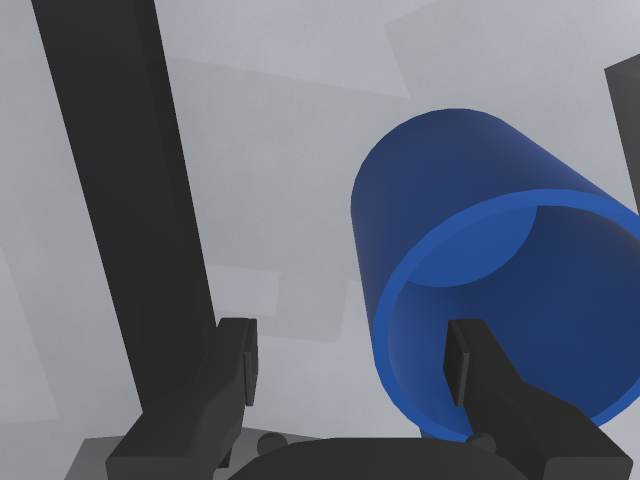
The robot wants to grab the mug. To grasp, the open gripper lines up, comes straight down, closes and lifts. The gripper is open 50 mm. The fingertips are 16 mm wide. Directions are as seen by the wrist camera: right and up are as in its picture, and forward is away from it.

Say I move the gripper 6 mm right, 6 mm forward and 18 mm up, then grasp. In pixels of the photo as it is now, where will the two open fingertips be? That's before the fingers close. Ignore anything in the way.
(280, 275) and (460, 276)

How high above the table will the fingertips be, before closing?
49 mm

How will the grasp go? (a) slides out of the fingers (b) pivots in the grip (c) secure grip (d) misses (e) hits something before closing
c

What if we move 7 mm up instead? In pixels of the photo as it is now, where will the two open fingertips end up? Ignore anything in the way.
(257, 317) and (445, 318)
